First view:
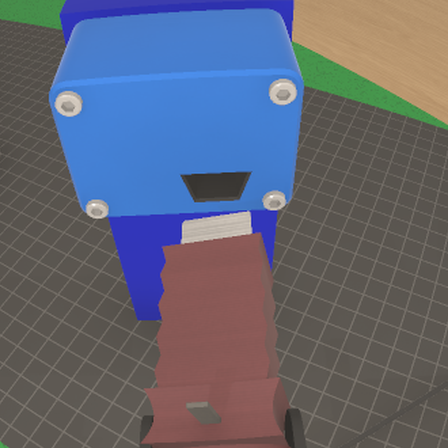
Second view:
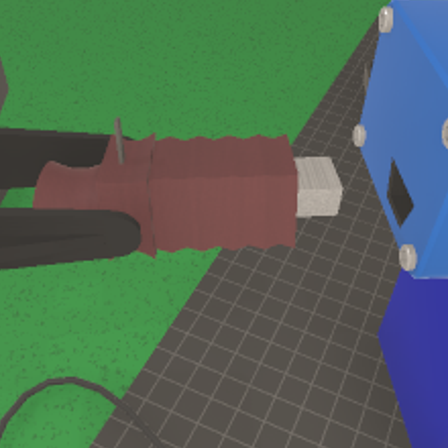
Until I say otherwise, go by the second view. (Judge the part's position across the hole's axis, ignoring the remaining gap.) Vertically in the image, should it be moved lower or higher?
Lower

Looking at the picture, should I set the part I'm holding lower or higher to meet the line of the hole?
lower

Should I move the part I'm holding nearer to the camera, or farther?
I should move it farther.

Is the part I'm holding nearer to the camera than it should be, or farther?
It's nearer than it should be.

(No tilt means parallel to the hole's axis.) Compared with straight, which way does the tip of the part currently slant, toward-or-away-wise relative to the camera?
Toward the camera

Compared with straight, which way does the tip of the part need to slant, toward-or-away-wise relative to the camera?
Away from the camera
